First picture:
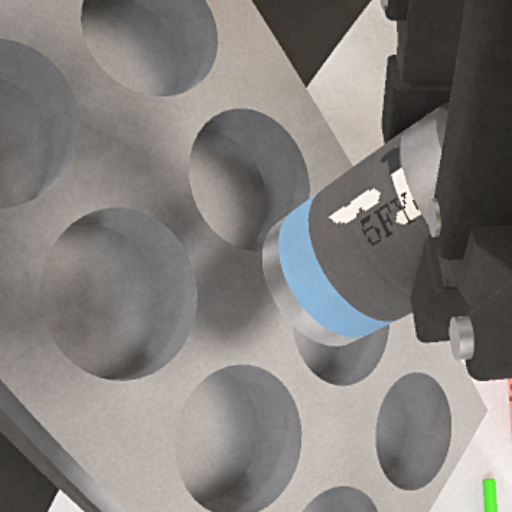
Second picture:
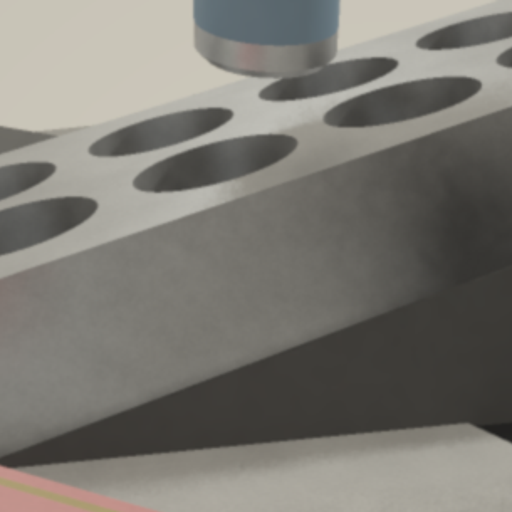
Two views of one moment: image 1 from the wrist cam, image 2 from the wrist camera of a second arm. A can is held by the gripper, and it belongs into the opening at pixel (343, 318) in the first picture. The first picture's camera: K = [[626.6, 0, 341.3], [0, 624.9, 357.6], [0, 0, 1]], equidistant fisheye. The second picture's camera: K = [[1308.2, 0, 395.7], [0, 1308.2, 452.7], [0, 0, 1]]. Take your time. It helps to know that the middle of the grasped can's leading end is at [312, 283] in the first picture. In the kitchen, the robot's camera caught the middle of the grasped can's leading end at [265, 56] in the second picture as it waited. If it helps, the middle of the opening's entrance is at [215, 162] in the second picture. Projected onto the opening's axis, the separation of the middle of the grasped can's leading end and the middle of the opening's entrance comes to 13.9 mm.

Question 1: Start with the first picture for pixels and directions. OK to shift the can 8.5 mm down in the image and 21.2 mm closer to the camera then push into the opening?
Not yet. That move goes the wrong way. Tilt the can's back end 18° down in the image and 4° closer to the camera, pivoting on its leading end. Move the can 8.5 mm down in the image and 21.2 mm farther from the camera. Then slide it straight in.
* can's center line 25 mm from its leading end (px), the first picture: [402, 229]
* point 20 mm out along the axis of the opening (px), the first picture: [406, 313]
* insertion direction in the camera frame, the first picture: [-0.69, 0.01, 0.72]
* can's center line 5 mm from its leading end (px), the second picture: [266, 32]
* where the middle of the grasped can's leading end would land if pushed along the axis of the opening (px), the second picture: [282, 124]
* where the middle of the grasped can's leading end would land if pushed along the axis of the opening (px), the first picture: [271, 289]
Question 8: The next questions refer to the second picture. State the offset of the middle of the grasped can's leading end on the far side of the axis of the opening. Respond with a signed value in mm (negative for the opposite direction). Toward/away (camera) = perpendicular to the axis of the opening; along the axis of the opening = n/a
17.2
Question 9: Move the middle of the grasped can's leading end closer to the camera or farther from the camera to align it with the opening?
closer
